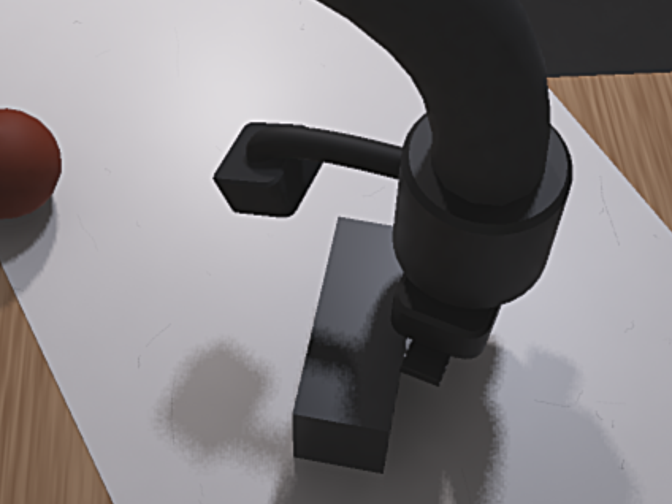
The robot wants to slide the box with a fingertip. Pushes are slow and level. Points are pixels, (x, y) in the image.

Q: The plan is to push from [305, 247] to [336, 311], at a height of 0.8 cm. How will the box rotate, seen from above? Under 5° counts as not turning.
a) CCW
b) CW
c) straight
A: b
